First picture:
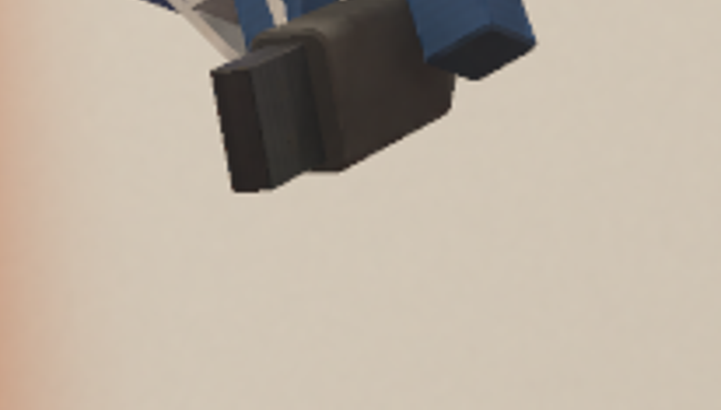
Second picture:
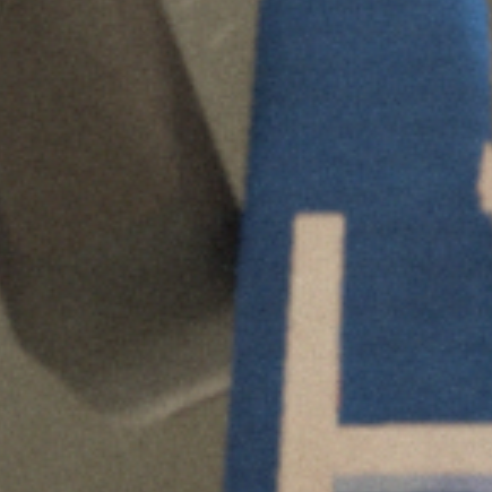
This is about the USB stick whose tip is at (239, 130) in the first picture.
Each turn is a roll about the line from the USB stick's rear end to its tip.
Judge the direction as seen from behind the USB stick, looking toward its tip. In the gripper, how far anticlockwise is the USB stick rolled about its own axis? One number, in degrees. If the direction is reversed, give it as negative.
23
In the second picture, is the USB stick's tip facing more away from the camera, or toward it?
Away
